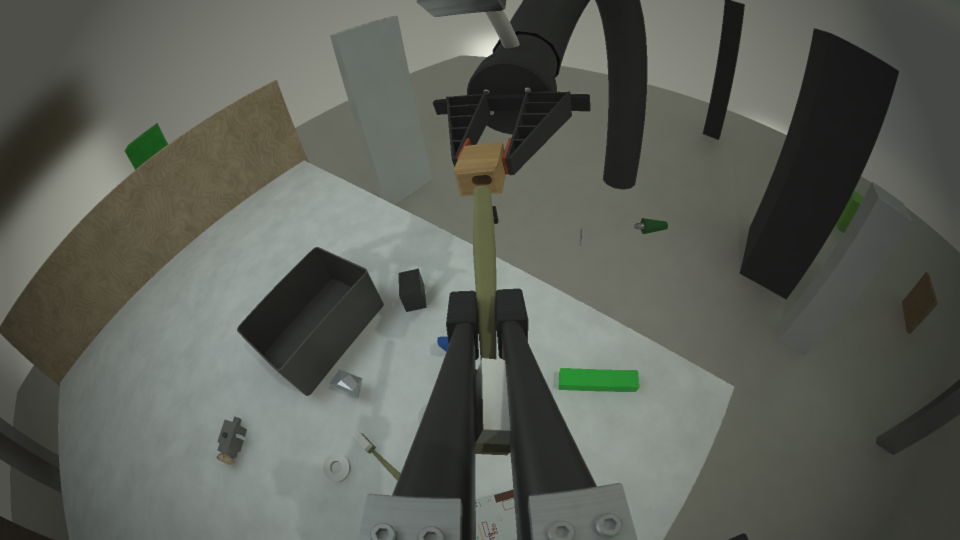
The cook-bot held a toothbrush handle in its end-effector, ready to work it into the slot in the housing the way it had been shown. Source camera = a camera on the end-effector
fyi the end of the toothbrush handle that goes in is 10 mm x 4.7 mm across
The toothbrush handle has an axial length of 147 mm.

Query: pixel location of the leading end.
[482, 188]
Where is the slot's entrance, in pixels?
[481, 180]
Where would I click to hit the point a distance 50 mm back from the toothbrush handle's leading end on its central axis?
[484, 237]
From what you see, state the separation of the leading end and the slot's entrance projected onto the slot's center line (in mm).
5.7 mm
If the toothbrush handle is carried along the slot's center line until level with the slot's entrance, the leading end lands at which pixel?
[483, 183]
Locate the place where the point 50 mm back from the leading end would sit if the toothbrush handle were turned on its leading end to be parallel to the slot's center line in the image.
[466, 244]
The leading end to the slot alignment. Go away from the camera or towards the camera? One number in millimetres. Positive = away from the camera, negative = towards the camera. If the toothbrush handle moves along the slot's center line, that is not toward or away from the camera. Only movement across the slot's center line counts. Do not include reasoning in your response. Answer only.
-1.6
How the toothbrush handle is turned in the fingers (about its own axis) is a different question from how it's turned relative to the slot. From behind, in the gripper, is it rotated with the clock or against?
with
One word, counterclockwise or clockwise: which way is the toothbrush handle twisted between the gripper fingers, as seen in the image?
clockwise
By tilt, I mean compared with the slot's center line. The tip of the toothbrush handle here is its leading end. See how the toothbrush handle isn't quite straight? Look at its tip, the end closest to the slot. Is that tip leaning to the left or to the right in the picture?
Left
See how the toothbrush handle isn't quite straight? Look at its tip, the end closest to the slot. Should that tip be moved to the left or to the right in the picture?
Right
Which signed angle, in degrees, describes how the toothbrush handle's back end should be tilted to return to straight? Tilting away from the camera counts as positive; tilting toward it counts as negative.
+7°
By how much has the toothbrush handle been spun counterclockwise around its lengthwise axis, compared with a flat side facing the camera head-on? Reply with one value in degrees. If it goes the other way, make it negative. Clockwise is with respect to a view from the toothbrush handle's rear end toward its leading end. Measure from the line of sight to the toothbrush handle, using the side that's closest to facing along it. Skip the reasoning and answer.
-14
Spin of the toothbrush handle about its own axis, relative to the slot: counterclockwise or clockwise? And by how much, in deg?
Clockwise, 22°
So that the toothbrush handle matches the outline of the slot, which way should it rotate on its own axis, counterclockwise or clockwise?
Counterclockwise
